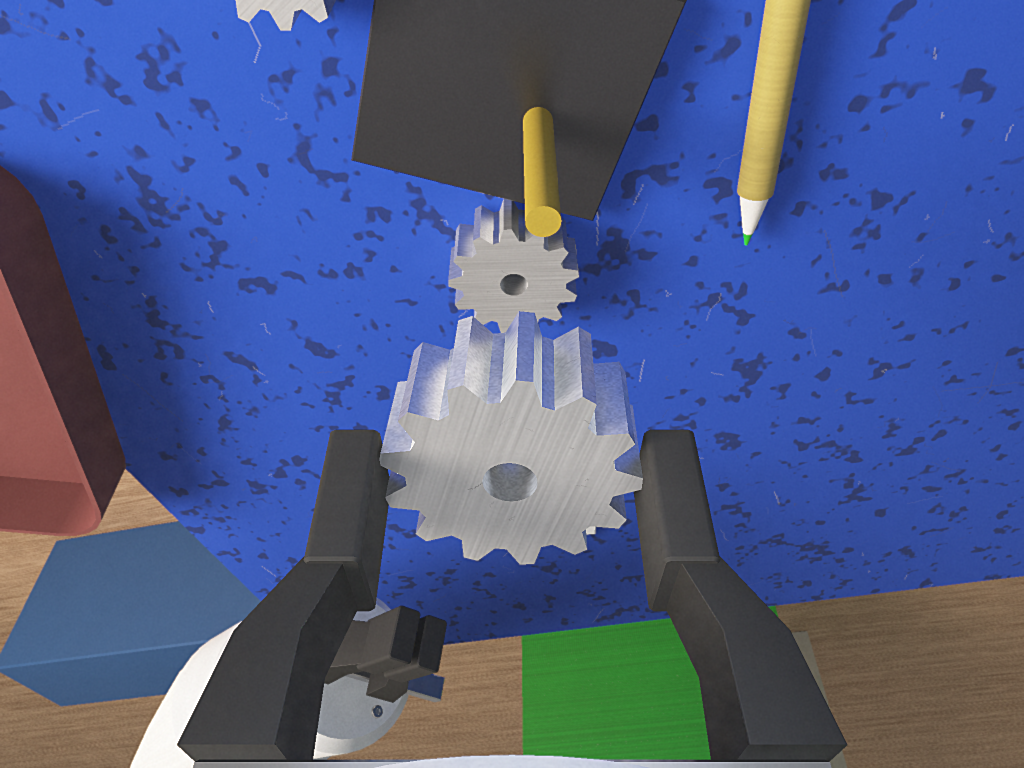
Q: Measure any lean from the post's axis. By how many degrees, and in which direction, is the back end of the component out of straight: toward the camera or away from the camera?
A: 7°, toward the camera
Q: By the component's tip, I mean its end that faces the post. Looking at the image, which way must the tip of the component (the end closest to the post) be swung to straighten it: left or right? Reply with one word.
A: left
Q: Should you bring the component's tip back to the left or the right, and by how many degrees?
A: The left, 2°
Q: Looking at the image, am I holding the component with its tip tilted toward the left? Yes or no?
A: No
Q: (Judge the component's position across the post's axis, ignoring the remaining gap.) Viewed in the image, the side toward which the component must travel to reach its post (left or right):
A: Right
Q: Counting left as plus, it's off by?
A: 8 mm
